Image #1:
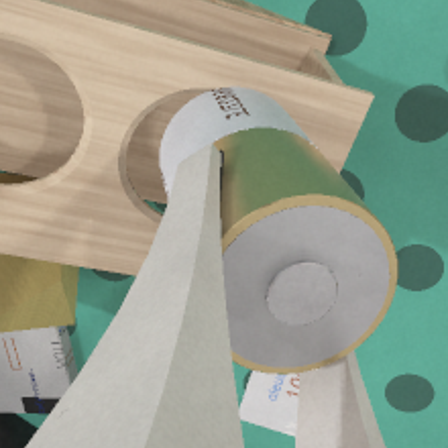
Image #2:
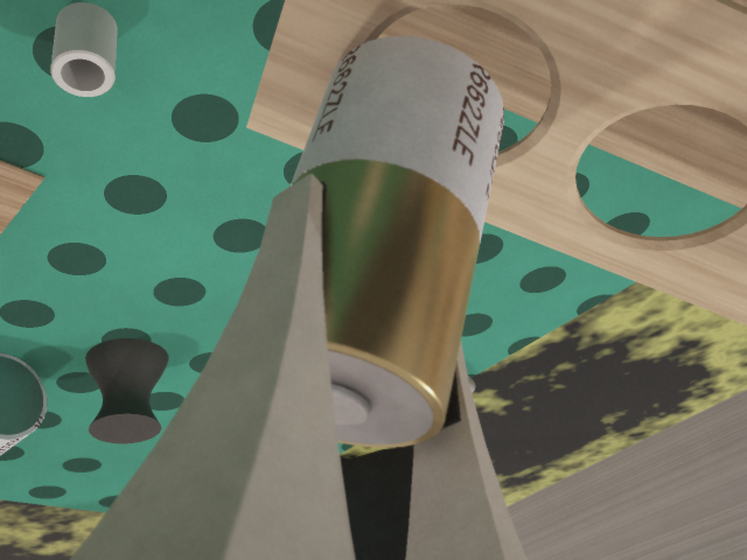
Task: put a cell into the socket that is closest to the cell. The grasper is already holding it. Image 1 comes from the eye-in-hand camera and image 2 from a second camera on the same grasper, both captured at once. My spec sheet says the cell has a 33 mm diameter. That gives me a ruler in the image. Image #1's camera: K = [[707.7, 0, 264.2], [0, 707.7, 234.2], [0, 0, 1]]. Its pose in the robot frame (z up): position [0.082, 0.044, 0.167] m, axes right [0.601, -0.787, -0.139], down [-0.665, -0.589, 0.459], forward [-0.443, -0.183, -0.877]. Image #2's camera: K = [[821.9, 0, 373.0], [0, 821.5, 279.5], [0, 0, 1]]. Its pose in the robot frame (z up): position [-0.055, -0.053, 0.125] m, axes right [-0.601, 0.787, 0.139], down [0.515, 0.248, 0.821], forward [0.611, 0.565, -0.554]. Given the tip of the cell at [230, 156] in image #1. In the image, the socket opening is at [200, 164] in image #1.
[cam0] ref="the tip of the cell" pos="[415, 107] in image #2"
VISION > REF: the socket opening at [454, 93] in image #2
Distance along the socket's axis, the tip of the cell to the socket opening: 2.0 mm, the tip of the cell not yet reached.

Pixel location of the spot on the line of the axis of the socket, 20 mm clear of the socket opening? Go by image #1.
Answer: [210, 208]
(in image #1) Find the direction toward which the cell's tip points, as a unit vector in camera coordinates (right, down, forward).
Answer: [-0.23, -0.45, 0.87]
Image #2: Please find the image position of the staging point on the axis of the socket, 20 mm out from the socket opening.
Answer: [440, 164]
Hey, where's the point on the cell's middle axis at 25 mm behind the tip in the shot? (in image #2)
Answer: [386, 210]
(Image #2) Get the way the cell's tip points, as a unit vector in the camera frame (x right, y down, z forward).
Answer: [0.23, -0.81, 0.54]
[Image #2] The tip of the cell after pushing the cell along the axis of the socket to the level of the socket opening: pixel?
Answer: [417, 100]
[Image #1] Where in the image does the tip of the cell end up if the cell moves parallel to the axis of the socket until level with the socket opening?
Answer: [229, 152]
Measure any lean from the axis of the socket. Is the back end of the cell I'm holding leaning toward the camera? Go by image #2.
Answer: No.
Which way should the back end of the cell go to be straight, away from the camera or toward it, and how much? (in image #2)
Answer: Toward the camera, 7 degrees.
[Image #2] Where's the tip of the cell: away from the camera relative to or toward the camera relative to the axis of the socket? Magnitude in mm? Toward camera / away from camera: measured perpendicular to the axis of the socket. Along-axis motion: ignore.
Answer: 3.3 mm away
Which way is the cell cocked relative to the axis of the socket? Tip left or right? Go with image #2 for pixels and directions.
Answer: Right
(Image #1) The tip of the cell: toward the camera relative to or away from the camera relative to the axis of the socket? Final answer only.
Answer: Toward
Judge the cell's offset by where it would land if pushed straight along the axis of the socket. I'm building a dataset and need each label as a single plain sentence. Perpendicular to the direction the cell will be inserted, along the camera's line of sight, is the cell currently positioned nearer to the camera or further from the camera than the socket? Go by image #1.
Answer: It is positioned nearer to the camera.
